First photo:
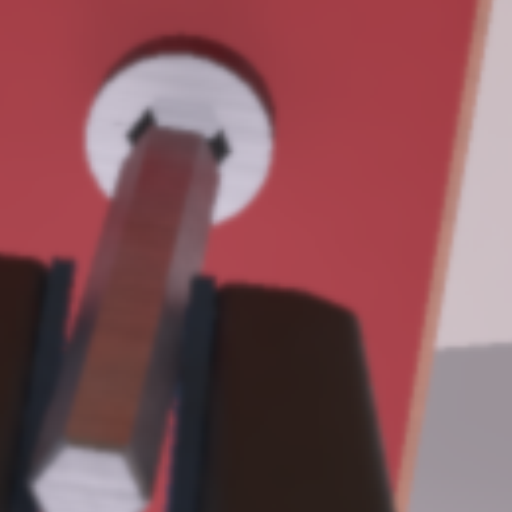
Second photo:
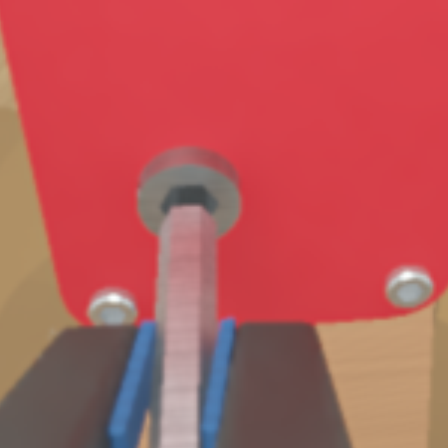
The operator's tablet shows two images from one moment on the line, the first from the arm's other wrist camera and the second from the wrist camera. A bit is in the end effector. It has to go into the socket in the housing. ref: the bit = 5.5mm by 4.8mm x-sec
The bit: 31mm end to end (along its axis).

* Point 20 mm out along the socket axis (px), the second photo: (186,353)
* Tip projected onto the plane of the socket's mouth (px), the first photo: (178,143)
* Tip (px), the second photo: (188,223)
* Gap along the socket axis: 2.7 mm
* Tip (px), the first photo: (172,165)
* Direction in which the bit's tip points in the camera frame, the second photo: [-0.08, -0.59, 0.80]
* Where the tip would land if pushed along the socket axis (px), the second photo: (189,205)
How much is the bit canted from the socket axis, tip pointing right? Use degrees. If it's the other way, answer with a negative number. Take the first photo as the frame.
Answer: 0
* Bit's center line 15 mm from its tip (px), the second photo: (185,333)
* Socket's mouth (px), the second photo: (189,205)
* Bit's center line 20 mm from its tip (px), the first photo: (123,355)
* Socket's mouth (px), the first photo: (178,143)
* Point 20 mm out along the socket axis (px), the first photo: (129,325)
